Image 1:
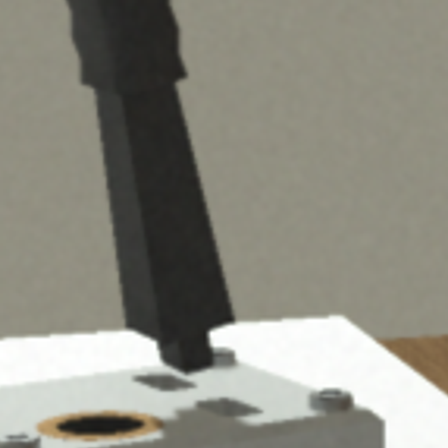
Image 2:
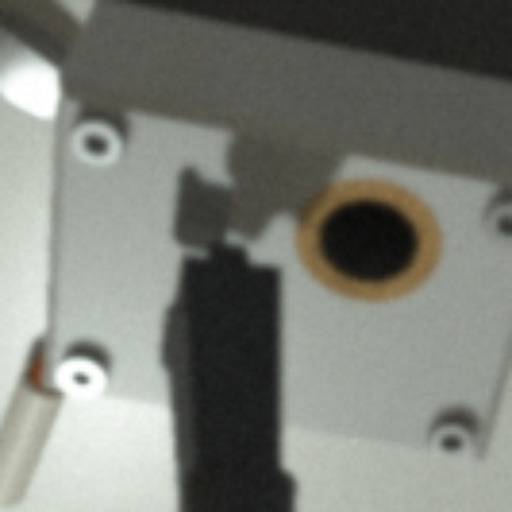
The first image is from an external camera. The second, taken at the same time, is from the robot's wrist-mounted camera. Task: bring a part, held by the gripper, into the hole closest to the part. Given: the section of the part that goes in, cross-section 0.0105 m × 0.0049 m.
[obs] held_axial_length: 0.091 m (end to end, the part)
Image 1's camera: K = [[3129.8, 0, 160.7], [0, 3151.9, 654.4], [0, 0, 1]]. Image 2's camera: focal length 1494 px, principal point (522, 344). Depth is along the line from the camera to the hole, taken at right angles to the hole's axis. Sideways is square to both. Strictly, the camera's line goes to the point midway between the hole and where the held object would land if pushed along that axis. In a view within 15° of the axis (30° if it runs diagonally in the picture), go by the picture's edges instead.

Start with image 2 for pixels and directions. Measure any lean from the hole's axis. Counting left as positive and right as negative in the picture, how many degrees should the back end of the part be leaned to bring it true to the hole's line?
10°
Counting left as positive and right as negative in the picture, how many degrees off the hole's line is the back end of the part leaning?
-10°
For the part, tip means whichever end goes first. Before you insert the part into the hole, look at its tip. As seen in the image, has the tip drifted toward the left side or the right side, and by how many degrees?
The left side, 10 degrees
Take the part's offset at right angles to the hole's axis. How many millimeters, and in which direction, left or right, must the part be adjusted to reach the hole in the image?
4.3 mm, left
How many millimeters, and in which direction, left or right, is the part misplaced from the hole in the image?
4.3 mm, right
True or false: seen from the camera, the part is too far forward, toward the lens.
False
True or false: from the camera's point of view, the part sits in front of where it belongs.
False
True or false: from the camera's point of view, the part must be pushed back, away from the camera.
False
